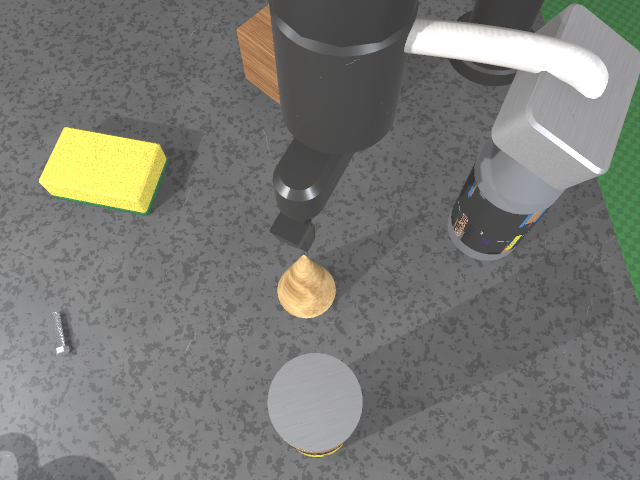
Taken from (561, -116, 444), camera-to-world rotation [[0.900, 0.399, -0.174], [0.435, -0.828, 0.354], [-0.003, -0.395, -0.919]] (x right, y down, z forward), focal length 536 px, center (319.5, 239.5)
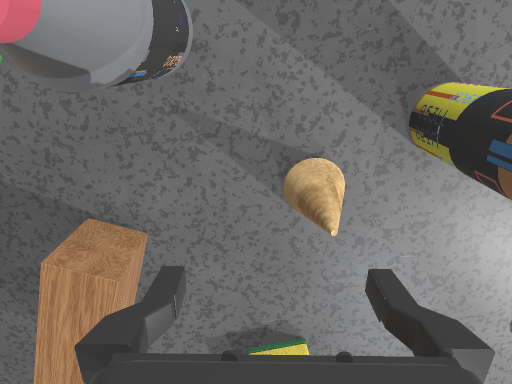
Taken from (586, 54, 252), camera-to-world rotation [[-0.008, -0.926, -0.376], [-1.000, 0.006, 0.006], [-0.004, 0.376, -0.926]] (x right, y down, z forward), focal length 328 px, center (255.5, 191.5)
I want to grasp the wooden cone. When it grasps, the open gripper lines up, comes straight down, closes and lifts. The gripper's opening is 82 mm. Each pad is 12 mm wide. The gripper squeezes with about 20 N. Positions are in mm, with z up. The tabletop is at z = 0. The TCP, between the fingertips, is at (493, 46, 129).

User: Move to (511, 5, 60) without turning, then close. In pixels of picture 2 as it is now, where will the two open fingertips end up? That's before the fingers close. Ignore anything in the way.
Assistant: (271, 185) and (402, 187)

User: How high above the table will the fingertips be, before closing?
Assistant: 60 mm

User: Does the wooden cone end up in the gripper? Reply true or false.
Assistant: false

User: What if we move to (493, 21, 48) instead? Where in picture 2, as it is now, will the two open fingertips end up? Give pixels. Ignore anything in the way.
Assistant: (246, 203) and (366, 205)

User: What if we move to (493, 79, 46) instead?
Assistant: (163, 203) and (282, 205)

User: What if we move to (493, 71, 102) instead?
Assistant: (149, 246) and (304, 249)

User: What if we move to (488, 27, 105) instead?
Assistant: (231, 257) and (387, 259)
